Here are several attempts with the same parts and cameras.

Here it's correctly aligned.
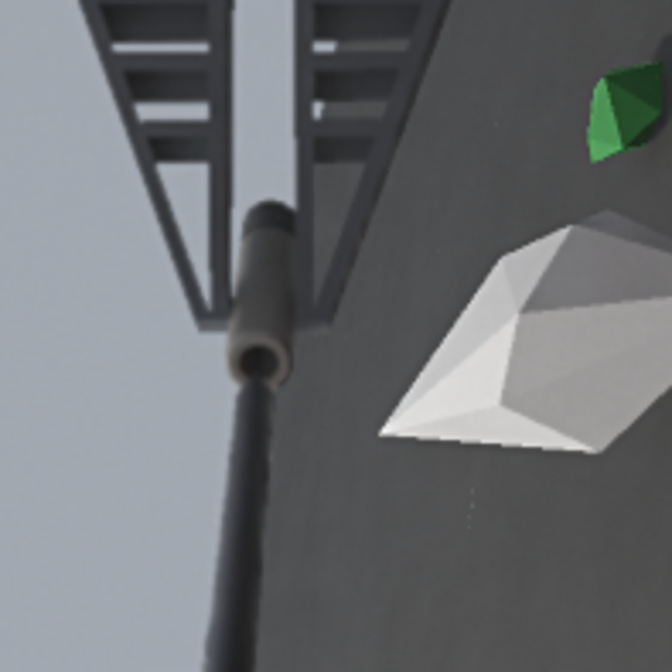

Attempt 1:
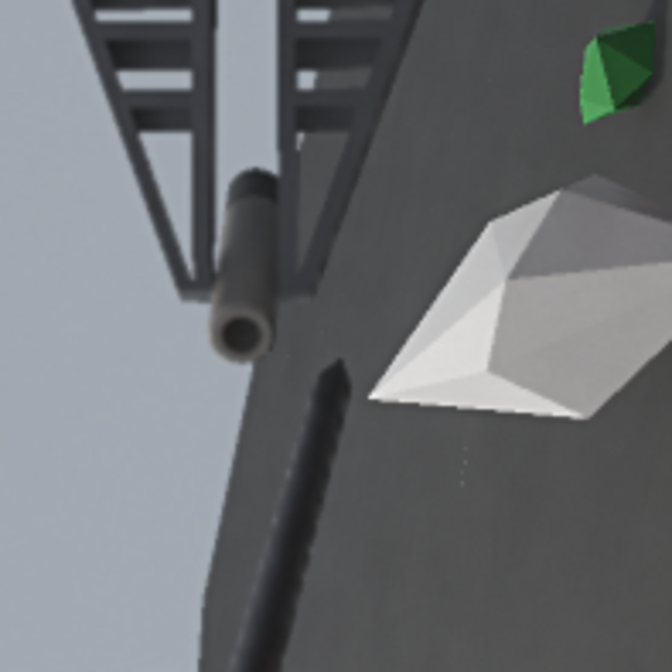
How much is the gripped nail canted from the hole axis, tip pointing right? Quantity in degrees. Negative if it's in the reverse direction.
+7.2
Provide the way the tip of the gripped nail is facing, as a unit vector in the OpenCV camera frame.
[0.12, -0.56, 0.82]

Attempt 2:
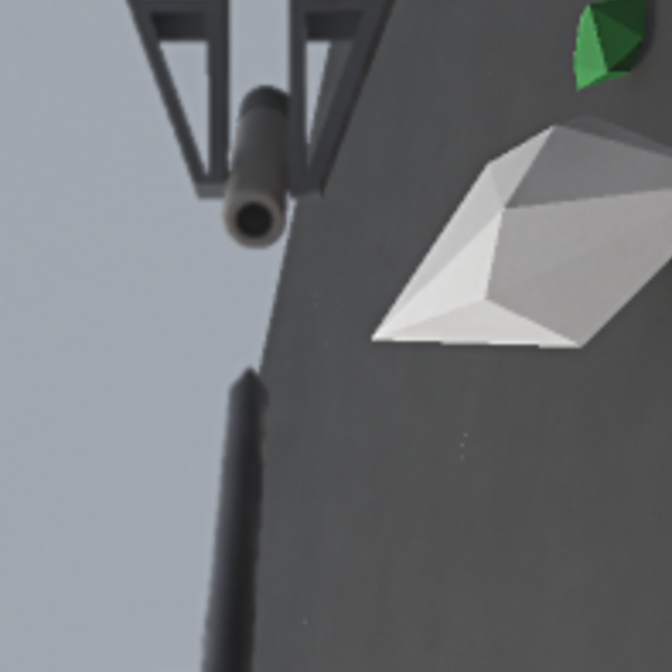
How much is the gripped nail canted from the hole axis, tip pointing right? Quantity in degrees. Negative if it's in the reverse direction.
-0.7
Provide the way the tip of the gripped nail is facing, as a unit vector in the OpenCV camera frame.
[-0.01, -0.54, 0.84]

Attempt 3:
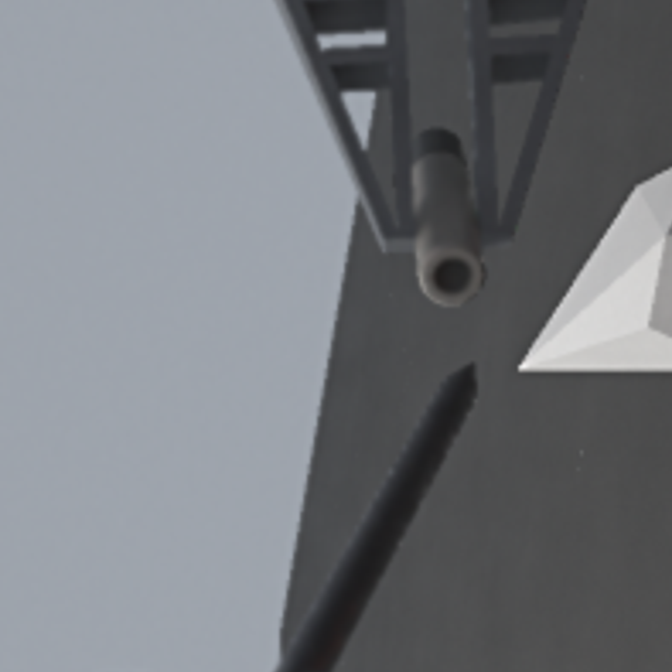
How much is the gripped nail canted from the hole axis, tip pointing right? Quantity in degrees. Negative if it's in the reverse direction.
+18.3
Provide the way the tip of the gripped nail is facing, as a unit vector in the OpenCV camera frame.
[0.31, -0.54, 0.78]

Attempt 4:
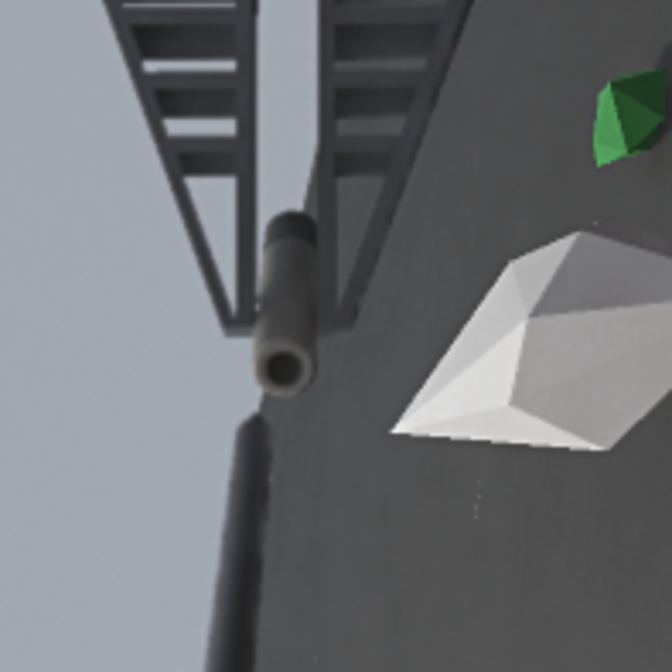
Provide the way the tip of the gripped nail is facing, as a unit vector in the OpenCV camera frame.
[0.00, -0.46, 0.89]
